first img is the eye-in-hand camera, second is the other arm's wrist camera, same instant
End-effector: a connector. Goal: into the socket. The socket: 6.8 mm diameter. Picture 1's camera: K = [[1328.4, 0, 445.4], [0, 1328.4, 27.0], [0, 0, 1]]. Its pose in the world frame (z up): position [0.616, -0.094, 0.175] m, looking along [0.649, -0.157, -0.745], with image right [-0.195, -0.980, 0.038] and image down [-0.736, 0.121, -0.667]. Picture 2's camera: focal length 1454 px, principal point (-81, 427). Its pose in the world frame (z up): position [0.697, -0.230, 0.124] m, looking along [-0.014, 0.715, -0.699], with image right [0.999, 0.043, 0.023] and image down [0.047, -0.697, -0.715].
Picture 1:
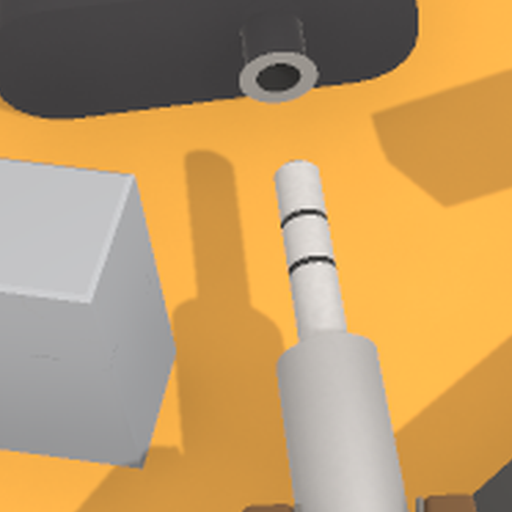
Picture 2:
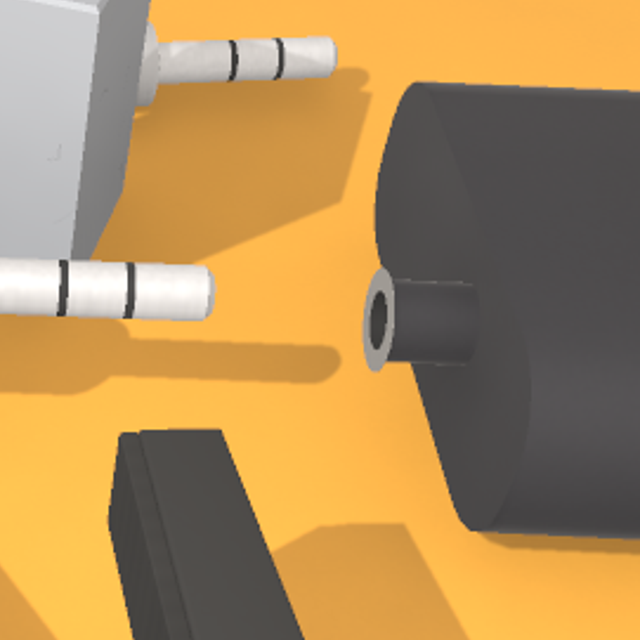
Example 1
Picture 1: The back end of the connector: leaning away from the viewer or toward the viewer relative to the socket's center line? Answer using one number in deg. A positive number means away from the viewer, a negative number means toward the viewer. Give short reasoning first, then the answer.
Leading end at (295, 169)
30 mm back along its center line: (327, 359)
If it were straight, that would be at (324, 360)
The difference has a component of 0.1 px away from the viewer
At about 3.78 px/mm, that's 0.1 / 3.78 = 0.0 mm
Its back end leans asin(0.0 / 30) = 0° that way
=> 0
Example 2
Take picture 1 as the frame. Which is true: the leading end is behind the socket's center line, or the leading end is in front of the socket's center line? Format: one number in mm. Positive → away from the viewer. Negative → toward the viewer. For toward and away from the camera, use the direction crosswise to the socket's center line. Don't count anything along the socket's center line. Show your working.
Picture 1: leading end at (295, 169), socket at (278, 77)
Picture 2: leading end at (211, 293), socket at (378, 320)
Let g be the gap along the axis, d the offset away from picture 1's camera, and s the offset to the right in picture 1
s ≈ 0.5 mm
In picture 1 it looks 13.1 mm out along the axis: 0.77 g + 0.64 d = 13.1
In picture 2 it looks -2.1 mm across the axis (down is positive): 0.8 d + 0.6 s = -2.1
Solving: g = 19.5 mm, d = -3.0 mm
=> -3.0
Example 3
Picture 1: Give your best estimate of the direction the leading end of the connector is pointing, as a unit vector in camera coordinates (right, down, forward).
[-0.21, -0.73, 0.65]
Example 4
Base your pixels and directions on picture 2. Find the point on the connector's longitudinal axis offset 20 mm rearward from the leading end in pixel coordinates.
(35, 287)
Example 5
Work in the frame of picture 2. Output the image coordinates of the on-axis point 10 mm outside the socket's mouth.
(290, 316)
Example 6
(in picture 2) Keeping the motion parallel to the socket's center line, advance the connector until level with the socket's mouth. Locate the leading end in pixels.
(385, 301)
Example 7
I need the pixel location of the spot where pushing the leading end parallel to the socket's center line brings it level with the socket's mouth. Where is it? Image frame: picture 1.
(279, 64)
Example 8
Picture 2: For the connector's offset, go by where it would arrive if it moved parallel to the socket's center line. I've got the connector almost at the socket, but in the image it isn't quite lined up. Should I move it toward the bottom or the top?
bottom
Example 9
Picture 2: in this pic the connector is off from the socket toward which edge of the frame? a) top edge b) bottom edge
a
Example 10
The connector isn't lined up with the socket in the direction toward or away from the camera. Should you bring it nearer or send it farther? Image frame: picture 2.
Farther
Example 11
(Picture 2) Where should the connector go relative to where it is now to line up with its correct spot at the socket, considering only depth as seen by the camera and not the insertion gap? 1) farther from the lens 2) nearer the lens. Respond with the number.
1
